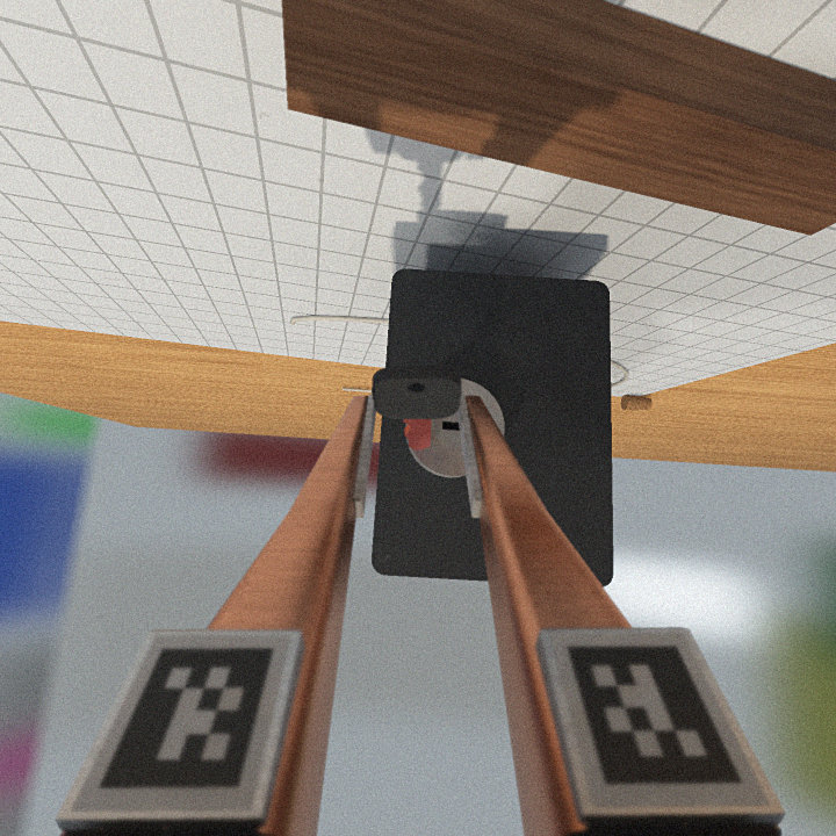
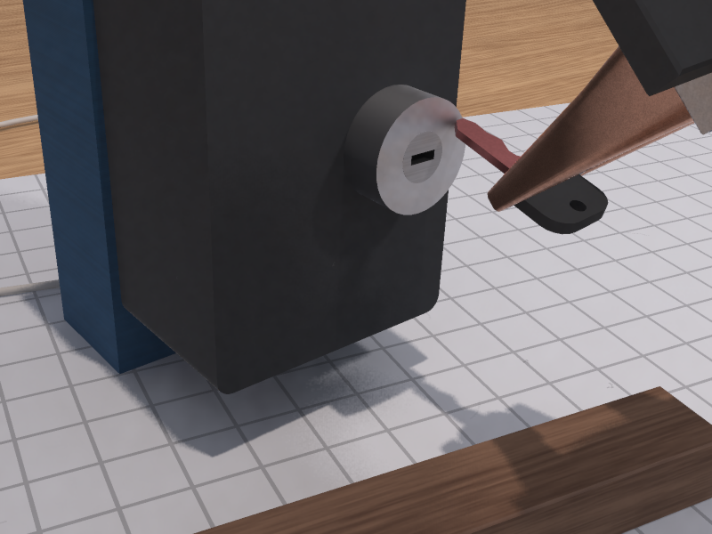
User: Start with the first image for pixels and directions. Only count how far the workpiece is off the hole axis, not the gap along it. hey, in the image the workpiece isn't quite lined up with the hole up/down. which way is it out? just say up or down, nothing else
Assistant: down
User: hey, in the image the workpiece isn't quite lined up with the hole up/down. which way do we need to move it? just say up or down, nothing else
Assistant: up
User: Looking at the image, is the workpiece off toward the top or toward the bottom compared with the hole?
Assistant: It's off toward the bottom of the image.
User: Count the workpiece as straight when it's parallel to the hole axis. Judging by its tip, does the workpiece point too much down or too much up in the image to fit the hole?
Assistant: down
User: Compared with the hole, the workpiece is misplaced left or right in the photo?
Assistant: Left
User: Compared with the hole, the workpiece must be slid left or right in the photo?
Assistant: Right
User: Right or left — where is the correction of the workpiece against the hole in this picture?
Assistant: Right
